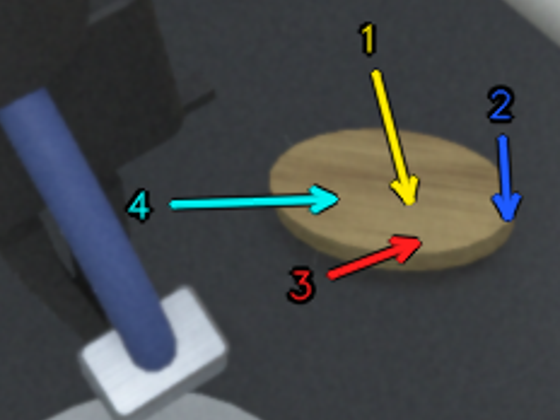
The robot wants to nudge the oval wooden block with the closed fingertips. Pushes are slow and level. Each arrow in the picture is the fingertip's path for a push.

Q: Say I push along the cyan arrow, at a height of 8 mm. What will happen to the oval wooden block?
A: It slides along with almost no turn.
